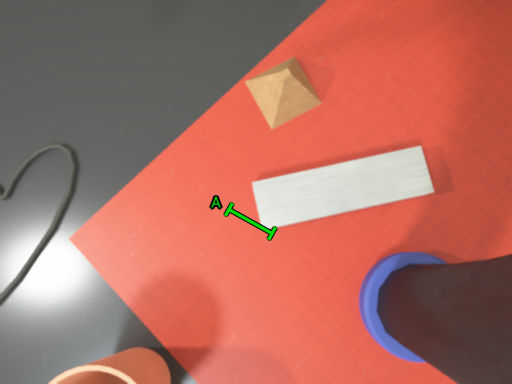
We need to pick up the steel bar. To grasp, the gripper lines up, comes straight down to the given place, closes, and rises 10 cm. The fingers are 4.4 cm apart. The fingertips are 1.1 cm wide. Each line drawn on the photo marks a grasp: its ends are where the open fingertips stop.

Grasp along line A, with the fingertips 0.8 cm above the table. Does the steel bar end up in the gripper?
No
